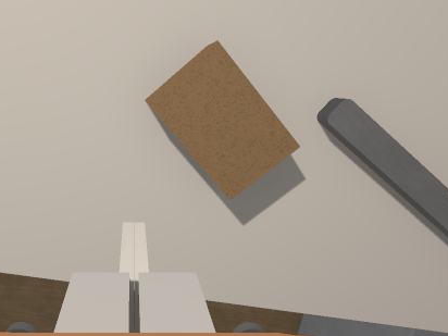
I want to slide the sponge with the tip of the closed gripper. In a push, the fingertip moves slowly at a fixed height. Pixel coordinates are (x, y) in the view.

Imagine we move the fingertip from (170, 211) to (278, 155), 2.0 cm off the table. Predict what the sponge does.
It slides, and turns counterclockwise by about 40° (seen from above).
